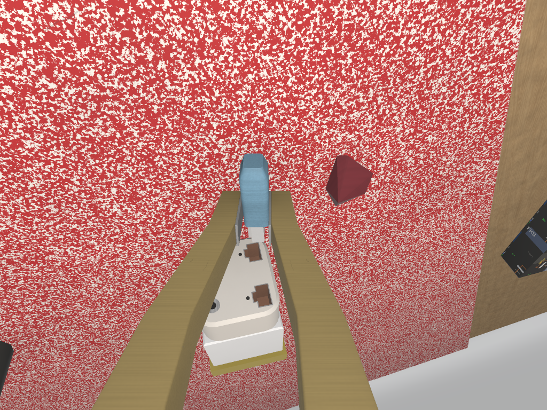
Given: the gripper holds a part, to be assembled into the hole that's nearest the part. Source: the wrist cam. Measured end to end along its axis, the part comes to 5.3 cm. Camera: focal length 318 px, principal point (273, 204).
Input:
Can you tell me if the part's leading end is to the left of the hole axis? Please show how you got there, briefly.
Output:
Tip at (258, 234), hole at (254, 252)
Gap along the axis ≈ 16.1 mm
Pushed straight in, it lands at (259, 249)
Its miss has a component of 5.7 px right
Scale that way ≈ 1.66 px/mm
Offset = 5.7 / 1.66 = 3.4 mm
Answer: no

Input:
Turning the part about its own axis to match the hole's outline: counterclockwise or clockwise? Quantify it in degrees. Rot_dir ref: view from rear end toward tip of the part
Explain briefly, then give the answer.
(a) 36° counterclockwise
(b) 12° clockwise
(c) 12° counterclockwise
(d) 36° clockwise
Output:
Across its tip, its midline runs from (250, 234) to (266, 234)
Matched to the hole, that would run from (251, 235) to (266, 232)
So it's rolled about 12° clockwise
Answer: c

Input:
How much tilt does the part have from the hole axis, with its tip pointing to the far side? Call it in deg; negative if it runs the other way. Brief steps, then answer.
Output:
If it were straight, the part would be seen about 36° from end-on
It's seen about 39° from end-on
Its rear end leans 39 - 36 = 3° to the far side, so its tip points to the near side
Answer: -3

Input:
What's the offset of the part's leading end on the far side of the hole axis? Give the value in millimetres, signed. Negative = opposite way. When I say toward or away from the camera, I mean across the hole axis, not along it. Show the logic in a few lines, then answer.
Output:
Tip at (258, 234), hole at (254, 252)
Gap along the axis ≈ 16.1 mm
Pushed straight in, it lands at (259, 249)
Its miss has a component of 1.8 px to the far side
Scale that way ≈ 1.4 px/mm
Offset = 1.8 / 1.4 = 1.3 mm
Answer: 1.3
